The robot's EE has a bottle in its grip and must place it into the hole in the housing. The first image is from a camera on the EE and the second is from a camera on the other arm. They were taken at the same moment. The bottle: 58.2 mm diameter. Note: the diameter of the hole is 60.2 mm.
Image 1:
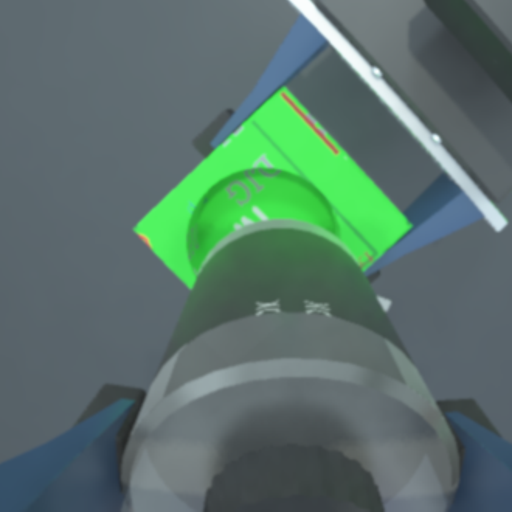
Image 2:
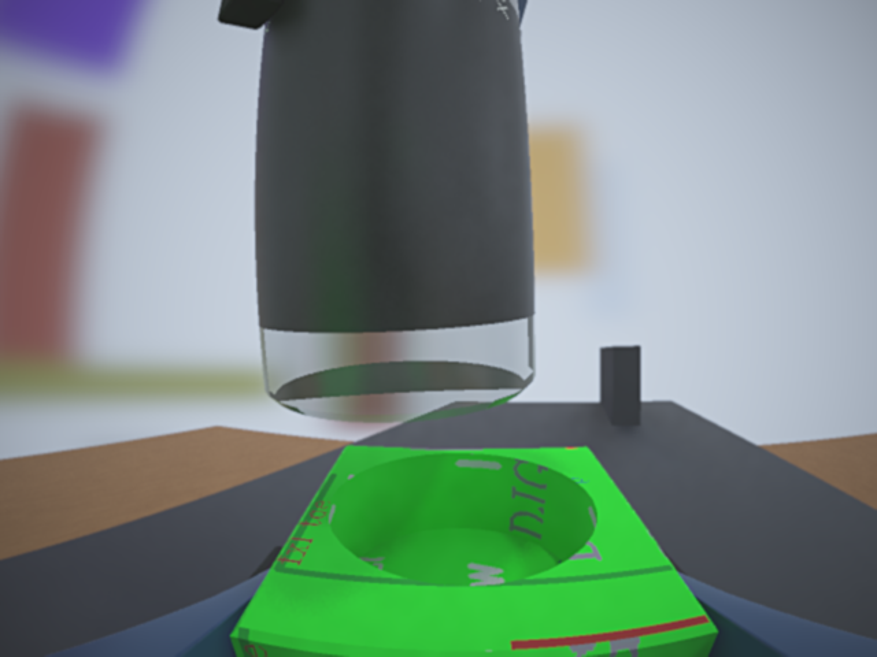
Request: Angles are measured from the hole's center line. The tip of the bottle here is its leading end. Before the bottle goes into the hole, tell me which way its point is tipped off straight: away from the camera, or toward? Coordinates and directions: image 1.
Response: Toward

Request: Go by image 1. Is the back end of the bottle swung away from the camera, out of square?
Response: Yes

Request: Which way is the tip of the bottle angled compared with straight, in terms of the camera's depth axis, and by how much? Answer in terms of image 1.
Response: Toward the camera, 2°

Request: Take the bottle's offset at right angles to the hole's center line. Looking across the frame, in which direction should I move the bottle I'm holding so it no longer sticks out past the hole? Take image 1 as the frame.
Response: To the left.

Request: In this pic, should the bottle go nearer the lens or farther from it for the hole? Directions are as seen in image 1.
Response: Nearer

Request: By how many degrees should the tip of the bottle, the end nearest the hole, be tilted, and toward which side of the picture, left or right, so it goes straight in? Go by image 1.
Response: 2° to the right

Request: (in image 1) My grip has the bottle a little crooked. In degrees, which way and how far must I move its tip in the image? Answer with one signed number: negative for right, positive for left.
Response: -2°

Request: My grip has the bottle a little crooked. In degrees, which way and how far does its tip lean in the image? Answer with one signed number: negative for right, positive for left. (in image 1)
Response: 2°
